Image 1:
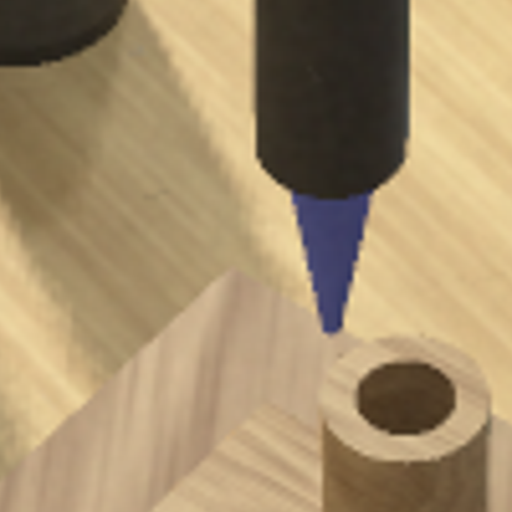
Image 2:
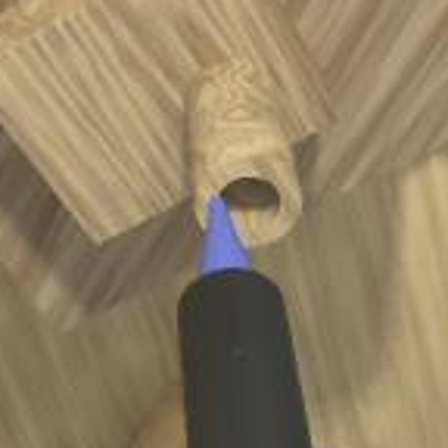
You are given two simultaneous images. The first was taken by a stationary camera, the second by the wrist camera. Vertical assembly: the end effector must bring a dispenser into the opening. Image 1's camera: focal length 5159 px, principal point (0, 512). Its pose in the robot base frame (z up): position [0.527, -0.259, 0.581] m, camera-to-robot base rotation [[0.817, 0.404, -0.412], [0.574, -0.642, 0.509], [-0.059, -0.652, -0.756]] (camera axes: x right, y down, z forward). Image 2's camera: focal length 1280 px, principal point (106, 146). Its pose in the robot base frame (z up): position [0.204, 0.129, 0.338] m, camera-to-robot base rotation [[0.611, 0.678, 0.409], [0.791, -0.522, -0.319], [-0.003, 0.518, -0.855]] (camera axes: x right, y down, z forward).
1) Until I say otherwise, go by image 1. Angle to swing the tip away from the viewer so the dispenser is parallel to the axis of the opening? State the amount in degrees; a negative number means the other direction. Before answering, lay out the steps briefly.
If it were straight, the dispenser would be seen about 43° from end-on
It's seen about 42° from end-on
Its back end leans 43 - 42 = 1° toward the viewer, so its tip points away from the viewer
Answer: -1

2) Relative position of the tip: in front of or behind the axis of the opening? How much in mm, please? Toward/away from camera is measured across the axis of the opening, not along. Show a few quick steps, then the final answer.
Image 1: tip at (331, 327), opening at (405, 398)
Image 2: tip at (216, 200), opening at (248, 203)
Let g be the gap along the axis, d the offset away from image 1's camera, and s the offset to the right in image 1
s ≈ -8.2 mm
In image 1 it looks 7.9 mm out along the axis: 0.67 g + 0.74 d + 0.01 s = 7.9
In image 2 it looks -1.4 mm out along the axis: 0.56 g - 0.71 d + 0.42 s = -1.4
Solving: g = 8.1 mm, d = 3.5 mm
Answer: 3.5 mm behind
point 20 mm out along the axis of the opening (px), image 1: (405, 276)
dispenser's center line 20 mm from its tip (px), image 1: (331, 204)
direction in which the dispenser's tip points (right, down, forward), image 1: [0.05, 0.64, 0.76]
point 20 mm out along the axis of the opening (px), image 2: (259, 271)
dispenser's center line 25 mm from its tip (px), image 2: (228, 292)
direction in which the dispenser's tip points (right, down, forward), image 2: [0.00, -0.53, 0.85]
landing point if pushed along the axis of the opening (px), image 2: (213, 175)
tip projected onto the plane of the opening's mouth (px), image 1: (332, 376)

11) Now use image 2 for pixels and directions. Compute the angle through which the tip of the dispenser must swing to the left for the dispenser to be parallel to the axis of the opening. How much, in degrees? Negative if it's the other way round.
0
